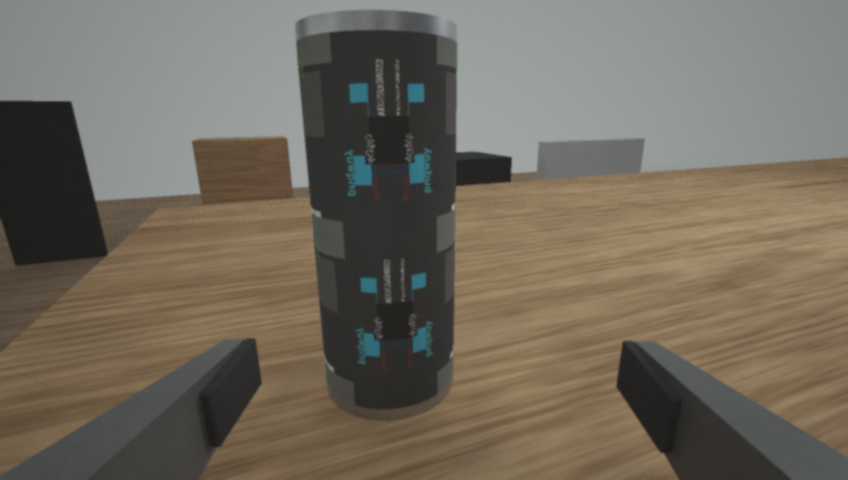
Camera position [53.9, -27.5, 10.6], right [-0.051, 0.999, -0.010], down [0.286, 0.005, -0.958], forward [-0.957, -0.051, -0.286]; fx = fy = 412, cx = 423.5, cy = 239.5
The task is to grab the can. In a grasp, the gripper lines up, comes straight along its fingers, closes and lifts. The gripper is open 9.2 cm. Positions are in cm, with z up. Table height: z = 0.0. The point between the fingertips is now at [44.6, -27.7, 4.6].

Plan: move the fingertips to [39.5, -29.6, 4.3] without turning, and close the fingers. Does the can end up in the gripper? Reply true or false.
true
